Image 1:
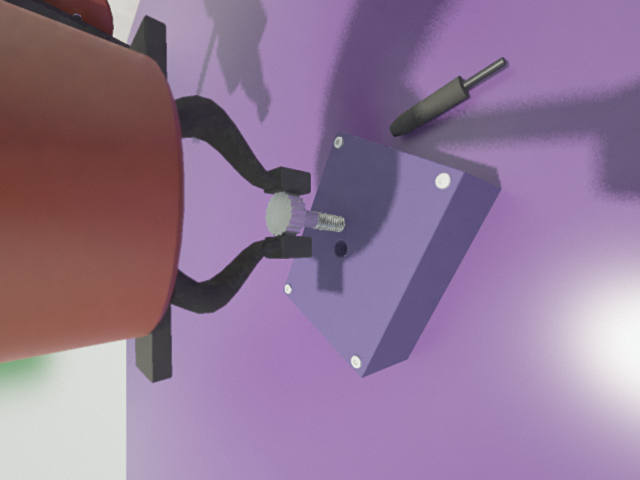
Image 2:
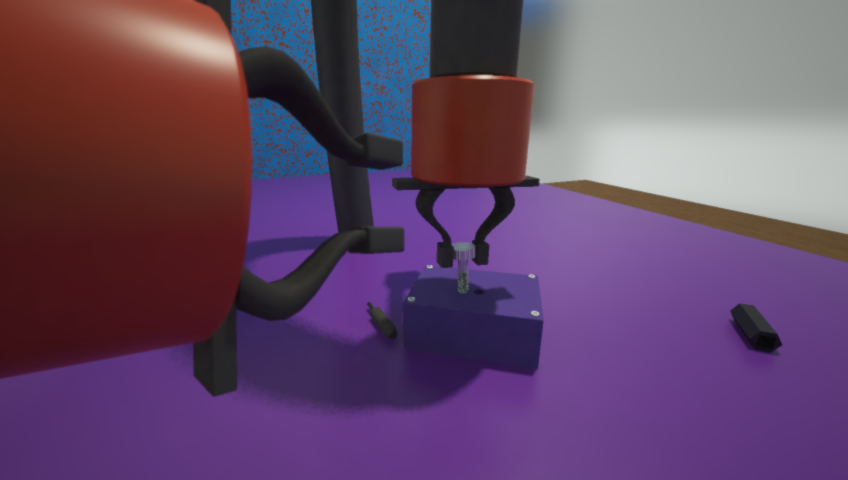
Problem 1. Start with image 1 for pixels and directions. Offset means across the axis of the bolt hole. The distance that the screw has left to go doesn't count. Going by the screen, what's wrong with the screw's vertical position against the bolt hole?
It's high
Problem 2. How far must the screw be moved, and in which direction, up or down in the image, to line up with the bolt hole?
12 mm down
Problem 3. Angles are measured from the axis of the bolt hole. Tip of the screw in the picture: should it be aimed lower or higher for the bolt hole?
higher
